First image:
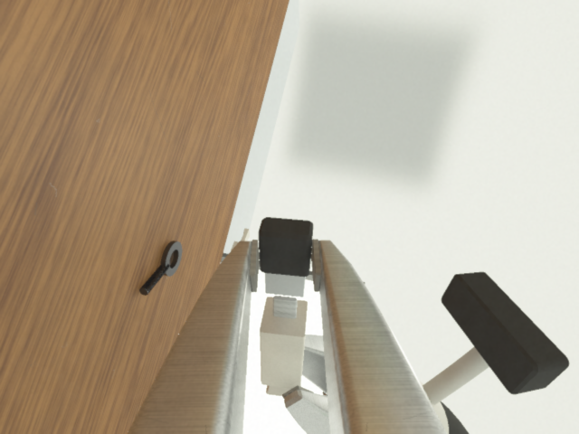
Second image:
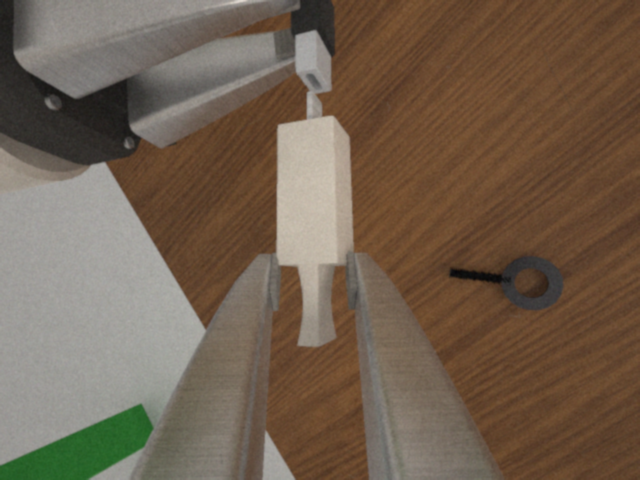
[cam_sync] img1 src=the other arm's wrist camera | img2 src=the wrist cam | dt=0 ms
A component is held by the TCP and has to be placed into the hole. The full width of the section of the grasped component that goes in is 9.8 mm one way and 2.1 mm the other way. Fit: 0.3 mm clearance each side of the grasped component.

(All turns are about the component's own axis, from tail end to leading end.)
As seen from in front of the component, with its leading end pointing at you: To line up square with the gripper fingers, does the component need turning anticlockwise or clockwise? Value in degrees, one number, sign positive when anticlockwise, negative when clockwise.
21
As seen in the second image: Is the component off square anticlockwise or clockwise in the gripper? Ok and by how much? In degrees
anticlockwise, 21°
